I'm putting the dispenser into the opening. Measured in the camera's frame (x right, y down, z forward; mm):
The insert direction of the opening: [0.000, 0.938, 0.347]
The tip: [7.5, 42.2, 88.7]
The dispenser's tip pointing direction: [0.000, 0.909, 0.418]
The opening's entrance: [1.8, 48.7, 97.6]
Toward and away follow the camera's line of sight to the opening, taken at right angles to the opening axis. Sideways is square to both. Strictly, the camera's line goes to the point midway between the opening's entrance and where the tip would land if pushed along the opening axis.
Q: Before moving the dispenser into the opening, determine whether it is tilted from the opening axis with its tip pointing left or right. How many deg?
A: 0°
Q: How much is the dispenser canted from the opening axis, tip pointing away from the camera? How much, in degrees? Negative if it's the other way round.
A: 4
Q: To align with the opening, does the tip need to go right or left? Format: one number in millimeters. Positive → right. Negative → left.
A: -6
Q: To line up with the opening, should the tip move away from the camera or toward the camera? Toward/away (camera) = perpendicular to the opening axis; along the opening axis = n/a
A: away
